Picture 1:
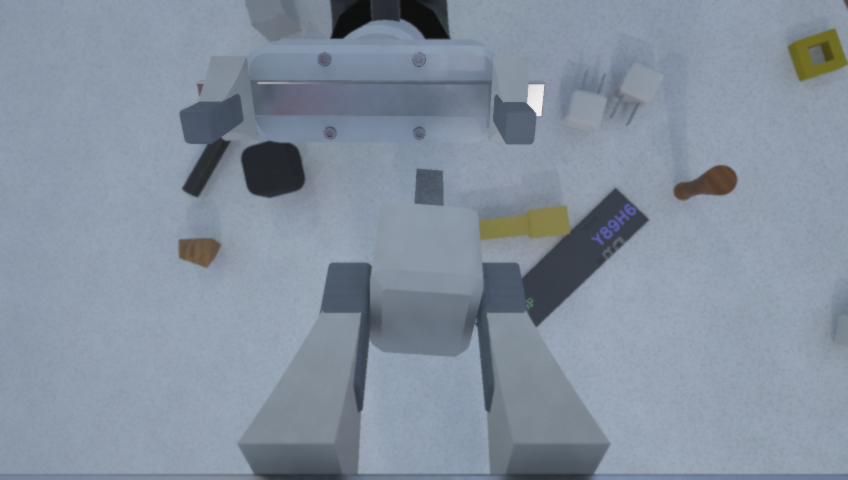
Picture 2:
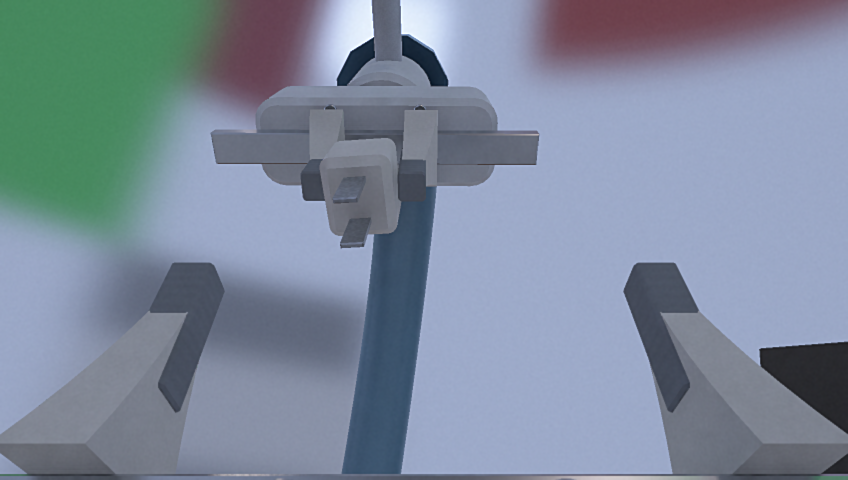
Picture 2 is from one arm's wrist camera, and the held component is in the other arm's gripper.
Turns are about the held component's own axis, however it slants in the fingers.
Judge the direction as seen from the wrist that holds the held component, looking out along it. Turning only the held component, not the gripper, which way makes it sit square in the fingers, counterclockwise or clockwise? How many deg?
Counterclockwise, 5 degrees
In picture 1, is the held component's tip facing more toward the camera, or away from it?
Away
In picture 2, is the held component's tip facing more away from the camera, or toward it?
Toward
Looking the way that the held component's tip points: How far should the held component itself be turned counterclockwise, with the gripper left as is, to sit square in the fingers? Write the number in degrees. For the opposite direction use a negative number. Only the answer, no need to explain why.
+5
